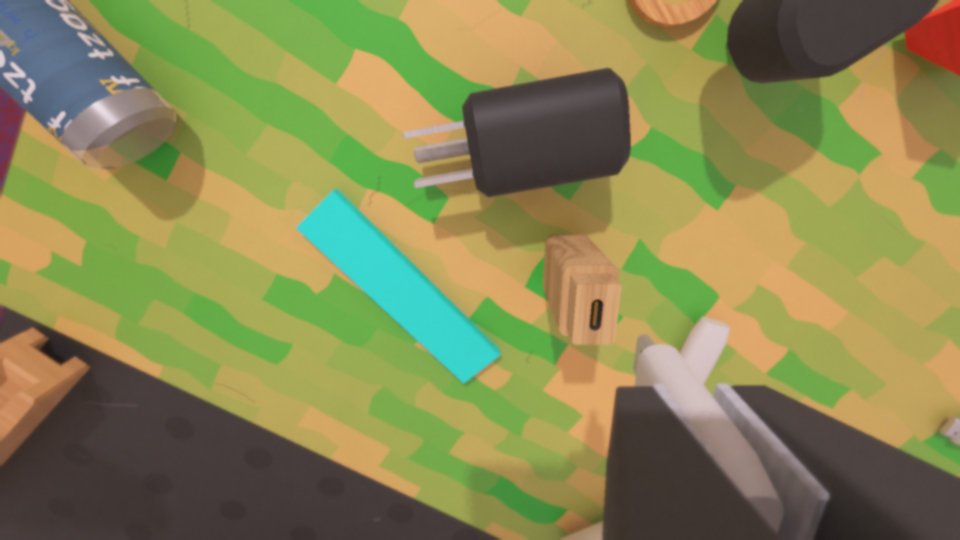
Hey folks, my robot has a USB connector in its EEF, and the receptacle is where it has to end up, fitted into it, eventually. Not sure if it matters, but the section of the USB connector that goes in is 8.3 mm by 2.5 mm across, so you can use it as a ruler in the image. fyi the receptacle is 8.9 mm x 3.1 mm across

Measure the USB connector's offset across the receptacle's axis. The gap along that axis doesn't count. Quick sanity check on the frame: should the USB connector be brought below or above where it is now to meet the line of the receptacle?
Below
